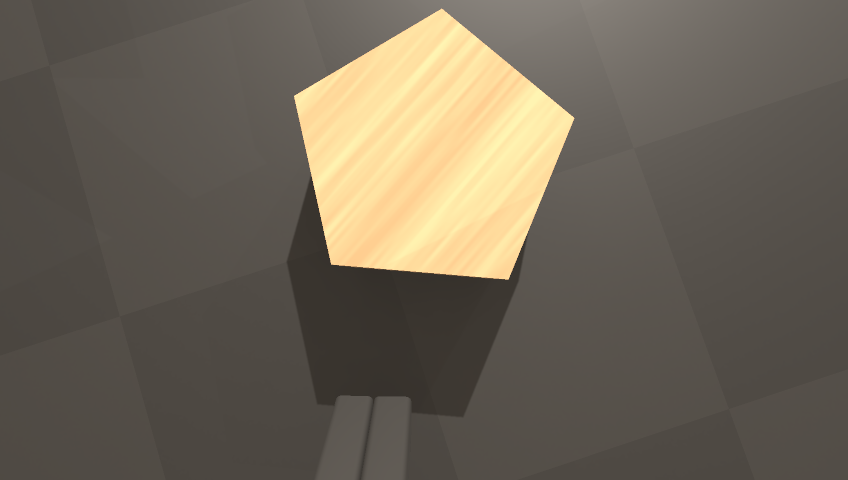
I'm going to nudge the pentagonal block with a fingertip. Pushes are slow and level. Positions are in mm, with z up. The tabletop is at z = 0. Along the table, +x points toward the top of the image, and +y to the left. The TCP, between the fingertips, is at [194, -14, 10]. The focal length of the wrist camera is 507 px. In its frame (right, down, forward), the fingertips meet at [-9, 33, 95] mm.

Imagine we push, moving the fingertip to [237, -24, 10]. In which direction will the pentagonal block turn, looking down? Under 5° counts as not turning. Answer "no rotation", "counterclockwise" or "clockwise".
no rotation

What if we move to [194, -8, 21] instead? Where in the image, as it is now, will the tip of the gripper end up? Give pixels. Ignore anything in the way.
[331, 431]

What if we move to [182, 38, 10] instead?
[95, 474]
